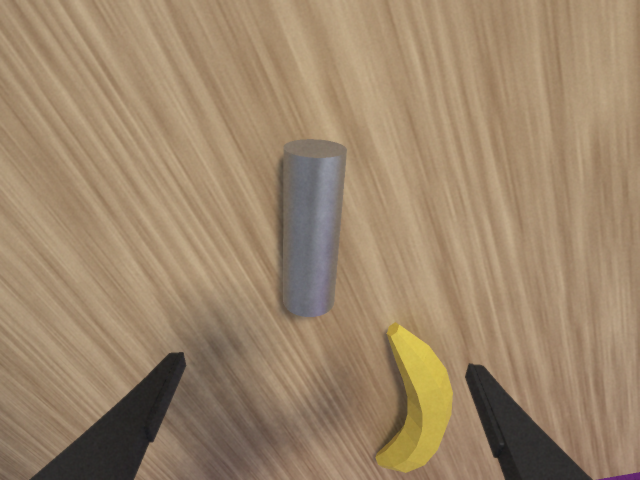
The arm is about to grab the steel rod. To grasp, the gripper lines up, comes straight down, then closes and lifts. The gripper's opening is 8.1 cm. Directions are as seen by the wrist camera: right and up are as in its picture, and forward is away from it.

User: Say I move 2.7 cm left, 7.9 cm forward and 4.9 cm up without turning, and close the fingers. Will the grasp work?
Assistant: Yes

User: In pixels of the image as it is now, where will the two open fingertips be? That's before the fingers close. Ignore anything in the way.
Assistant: [186, 210] and [350, 215]

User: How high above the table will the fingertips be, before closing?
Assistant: 1.5 cm

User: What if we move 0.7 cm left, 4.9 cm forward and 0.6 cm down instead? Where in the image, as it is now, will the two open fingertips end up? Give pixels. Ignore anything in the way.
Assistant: [209, 338] and [405, 346]

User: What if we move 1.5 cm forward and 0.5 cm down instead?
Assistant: [200, 360] and [449, 370]

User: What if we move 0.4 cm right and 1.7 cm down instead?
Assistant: [198, 417] and [479, 429]
